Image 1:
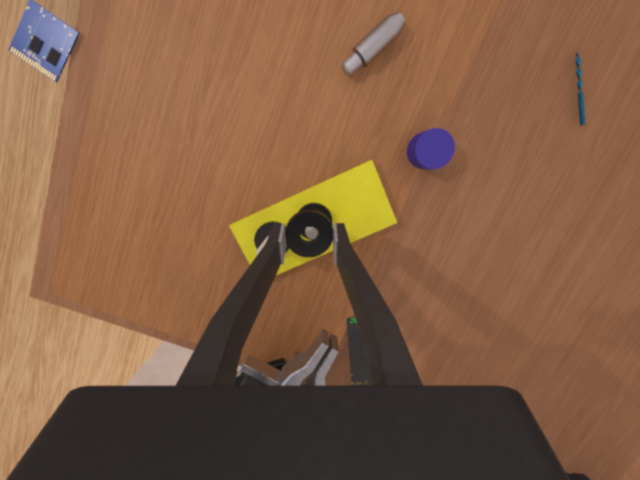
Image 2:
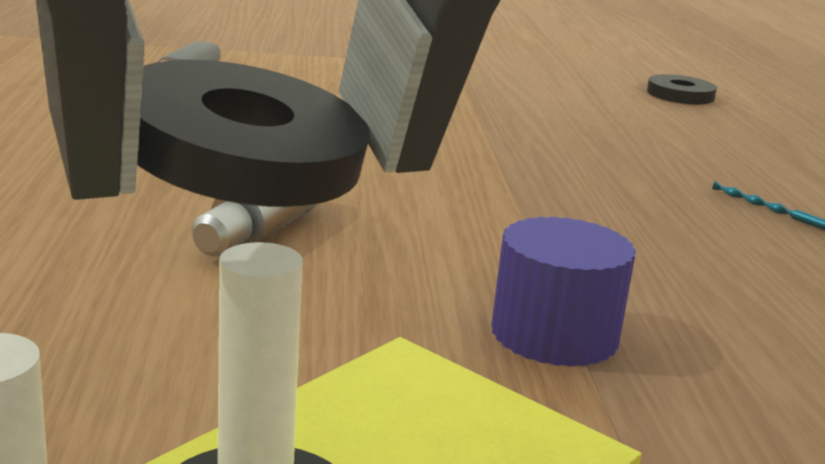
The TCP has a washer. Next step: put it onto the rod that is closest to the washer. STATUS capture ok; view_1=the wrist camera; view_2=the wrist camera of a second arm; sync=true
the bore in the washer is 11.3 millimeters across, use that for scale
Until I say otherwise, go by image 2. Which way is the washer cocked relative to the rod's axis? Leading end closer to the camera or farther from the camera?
Farther

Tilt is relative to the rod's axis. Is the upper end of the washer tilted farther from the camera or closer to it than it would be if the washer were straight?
closer

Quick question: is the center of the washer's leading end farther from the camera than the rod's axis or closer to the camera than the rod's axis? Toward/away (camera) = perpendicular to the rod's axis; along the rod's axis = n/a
Farther

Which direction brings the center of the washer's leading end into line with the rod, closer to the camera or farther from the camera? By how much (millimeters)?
2 mm closer

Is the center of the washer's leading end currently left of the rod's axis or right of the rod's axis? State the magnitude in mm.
3 mm left

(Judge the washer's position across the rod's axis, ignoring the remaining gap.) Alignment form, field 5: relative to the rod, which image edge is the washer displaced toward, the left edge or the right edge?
Left edge

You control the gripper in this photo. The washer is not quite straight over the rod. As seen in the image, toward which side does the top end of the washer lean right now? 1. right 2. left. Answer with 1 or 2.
1

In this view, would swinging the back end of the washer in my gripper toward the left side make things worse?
No
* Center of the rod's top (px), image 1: (312, 231)
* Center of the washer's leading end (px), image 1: (308, 232)
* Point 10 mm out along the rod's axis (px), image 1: (312, 234)
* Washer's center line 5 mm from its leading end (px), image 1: (309, 235)
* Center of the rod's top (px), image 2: (261, 259)
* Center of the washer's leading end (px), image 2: (240, 149)
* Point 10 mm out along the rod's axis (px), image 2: (263, 185)
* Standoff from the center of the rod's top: 14 mm
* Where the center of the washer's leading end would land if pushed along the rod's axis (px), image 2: (238, 252)
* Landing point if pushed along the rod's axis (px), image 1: (309, 228)

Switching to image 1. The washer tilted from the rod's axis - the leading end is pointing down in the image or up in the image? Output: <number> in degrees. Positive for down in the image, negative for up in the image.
-8

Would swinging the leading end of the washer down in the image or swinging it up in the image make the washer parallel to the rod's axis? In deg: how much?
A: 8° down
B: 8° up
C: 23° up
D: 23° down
A
